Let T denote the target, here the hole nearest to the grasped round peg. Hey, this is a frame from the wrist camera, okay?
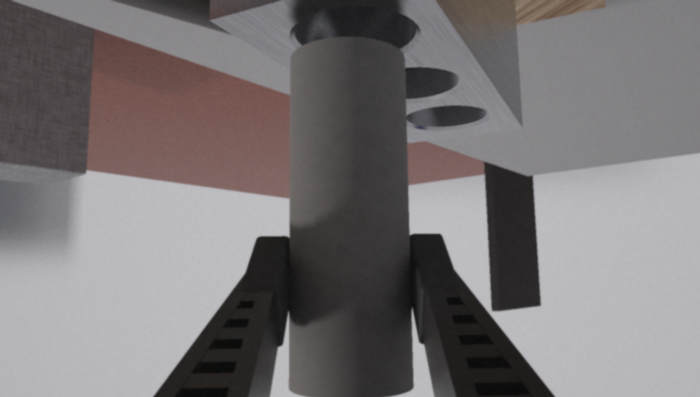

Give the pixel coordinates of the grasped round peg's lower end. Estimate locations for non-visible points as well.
(347, 61)

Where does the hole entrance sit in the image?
(355, 38)

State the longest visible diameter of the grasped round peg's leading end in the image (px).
114 px

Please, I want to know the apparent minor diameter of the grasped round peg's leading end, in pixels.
45 px

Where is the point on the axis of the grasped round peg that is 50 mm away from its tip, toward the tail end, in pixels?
(349, 253)

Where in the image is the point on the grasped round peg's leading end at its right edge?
(404, 60)

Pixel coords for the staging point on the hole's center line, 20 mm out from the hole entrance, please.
(356, 112)

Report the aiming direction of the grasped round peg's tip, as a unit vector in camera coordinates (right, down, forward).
[-0.01, -0.99, 0.14]

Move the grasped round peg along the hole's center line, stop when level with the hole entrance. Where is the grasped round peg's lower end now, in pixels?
(347, 38)

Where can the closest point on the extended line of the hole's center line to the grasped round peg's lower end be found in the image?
(355, 61)

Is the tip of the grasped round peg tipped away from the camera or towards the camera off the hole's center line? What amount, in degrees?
0 deg

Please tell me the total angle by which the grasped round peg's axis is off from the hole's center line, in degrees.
0 deg
